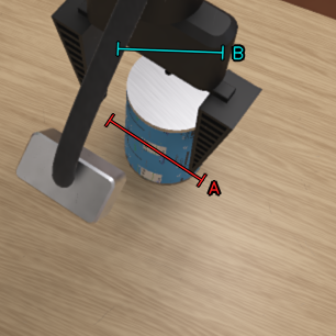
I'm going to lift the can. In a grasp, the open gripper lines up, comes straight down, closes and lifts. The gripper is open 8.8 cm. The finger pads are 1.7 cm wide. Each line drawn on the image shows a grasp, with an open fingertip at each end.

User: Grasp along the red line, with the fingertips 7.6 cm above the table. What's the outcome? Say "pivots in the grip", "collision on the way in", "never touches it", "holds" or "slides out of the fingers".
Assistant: slides out of the fingers
